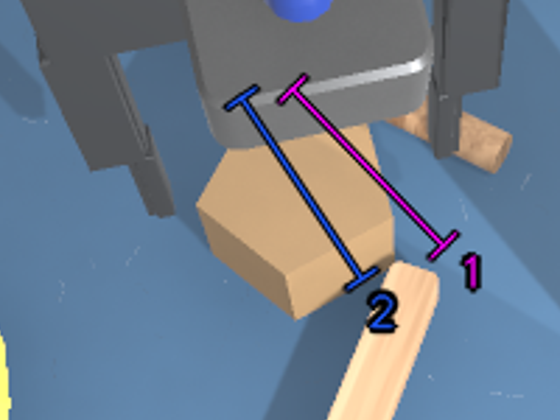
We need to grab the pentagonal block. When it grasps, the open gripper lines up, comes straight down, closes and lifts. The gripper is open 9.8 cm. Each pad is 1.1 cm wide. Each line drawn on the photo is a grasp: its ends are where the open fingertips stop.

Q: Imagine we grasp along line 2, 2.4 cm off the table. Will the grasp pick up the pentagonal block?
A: Yes
